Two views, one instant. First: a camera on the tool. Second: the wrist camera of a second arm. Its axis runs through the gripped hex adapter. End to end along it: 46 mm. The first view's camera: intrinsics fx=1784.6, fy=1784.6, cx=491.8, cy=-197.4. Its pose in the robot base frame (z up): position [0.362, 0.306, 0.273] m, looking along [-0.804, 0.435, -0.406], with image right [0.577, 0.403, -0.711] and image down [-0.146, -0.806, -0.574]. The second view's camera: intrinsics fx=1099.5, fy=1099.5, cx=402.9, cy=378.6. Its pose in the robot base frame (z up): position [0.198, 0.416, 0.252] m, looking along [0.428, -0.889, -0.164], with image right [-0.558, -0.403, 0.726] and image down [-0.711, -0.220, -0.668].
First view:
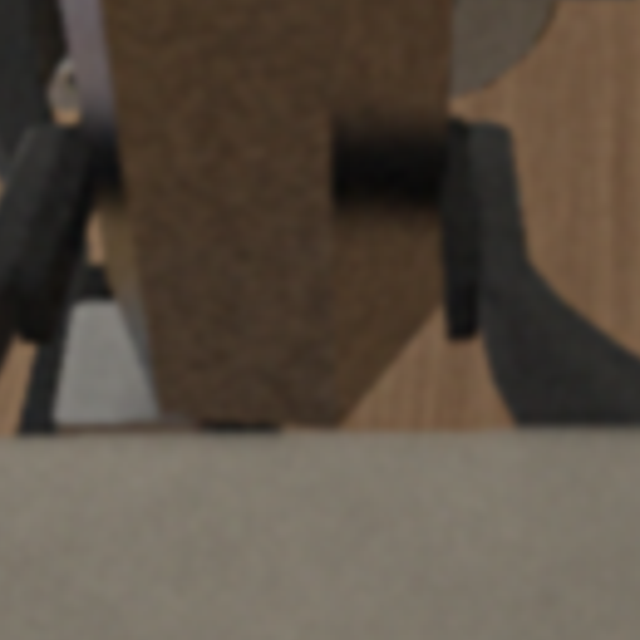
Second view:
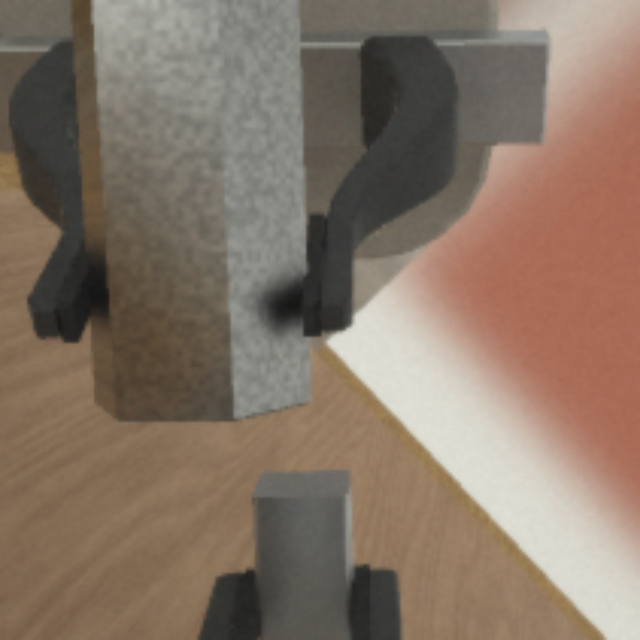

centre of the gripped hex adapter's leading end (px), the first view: (273, 293)
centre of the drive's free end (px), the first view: (134, 360)
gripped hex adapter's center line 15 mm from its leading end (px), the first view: (264, 147)
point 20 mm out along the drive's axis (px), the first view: (107, 167)
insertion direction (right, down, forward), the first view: [-0.04, 0.79, 0.61]
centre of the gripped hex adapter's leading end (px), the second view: (202, 404)
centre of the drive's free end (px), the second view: (303, 483)
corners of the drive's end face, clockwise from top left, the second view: (260, 472), (350, 469), (349, 495), (251, 498)
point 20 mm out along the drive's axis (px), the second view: (295, 286)
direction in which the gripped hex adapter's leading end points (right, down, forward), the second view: [0.02, 0.99, 0.15]
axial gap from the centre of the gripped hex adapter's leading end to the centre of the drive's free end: 8.3 mm
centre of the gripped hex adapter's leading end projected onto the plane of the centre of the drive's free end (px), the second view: (206, 484)
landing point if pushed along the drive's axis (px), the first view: (277, 367)
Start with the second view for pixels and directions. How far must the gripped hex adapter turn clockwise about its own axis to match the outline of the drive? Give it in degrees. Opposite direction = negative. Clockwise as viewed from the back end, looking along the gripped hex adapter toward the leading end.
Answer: 23.7
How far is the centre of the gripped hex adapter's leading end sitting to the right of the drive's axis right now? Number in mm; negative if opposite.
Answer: -9.7
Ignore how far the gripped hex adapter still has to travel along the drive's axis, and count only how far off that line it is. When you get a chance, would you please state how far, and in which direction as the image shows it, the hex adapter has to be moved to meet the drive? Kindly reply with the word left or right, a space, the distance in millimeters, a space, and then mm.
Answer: right 9.7 mm
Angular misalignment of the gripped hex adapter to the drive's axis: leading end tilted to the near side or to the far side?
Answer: near side
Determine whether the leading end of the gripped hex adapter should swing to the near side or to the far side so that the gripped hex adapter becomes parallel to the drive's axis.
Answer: far side
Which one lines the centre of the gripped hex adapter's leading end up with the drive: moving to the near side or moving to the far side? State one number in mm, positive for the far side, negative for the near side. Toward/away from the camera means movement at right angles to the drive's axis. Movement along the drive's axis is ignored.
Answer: -1.8
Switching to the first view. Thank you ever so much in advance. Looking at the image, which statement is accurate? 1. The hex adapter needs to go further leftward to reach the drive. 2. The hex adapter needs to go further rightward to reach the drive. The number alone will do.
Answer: 1
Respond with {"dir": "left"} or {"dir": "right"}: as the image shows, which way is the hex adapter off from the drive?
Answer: {"dir": "right"}
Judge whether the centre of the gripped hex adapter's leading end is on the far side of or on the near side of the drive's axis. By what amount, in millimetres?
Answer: 2.3 mm to the near side
